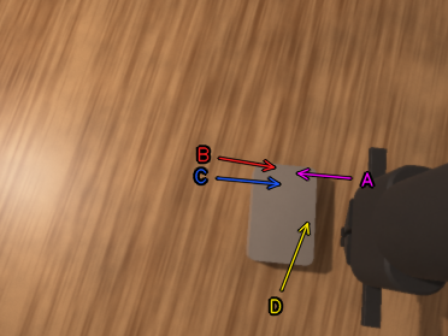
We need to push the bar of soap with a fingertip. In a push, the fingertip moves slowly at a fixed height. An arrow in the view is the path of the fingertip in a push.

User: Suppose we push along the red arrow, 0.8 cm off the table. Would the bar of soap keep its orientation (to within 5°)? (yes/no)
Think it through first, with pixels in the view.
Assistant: The push goes from (219, 158) to (273, 167).
In the view, it goes mostly right.
The center of mass is at (280, 214).
The push's line passes above the center of mass.
Pushing right, above the center of mass, turns it clockwise.
Answer: no
